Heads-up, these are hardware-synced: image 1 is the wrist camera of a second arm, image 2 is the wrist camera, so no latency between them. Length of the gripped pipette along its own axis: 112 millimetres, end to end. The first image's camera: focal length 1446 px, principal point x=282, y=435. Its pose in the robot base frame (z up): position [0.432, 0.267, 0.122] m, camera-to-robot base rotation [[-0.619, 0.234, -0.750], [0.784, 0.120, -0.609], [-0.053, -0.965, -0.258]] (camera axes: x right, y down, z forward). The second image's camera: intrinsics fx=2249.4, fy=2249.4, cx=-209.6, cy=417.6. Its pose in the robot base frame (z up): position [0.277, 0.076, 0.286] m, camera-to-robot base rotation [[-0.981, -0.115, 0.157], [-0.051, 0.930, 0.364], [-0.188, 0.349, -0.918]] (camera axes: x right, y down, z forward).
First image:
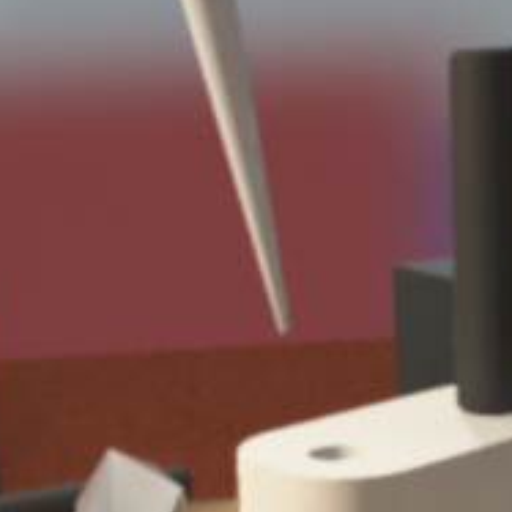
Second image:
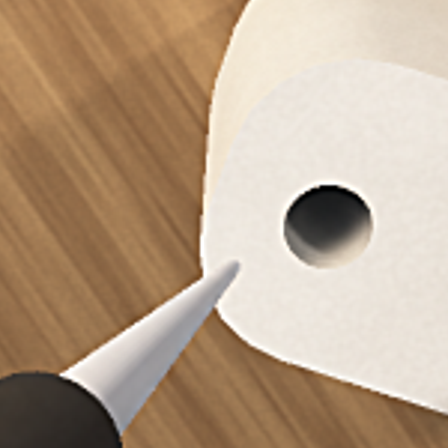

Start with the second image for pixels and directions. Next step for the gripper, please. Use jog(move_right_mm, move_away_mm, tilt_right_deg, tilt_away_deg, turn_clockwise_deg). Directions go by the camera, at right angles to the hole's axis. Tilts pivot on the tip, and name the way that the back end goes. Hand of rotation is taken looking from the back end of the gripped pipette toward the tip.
jog(9.1, 2.6, 14, 3, 0)
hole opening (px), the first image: x=335, y=452
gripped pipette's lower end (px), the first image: x=285, y=330
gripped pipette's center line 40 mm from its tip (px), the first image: x=222, y=57
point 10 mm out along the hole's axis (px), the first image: x=332, y=389
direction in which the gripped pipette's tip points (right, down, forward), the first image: [0.21, 0.88, 0.42]
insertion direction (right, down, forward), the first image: [0.05, 0.96, 0.26]
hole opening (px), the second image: x=328, y=227
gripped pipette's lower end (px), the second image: x=232, y=267
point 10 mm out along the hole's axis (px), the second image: x=331, y=255
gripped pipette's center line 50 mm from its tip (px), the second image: x=62, y=432
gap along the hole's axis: 21 mm
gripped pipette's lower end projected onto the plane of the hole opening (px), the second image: x=234, y=207
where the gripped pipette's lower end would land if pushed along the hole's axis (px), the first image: x=292, y=467
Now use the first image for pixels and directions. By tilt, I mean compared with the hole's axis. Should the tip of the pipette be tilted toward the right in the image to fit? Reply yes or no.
no
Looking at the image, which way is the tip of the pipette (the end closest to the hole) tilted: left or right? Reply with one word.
right
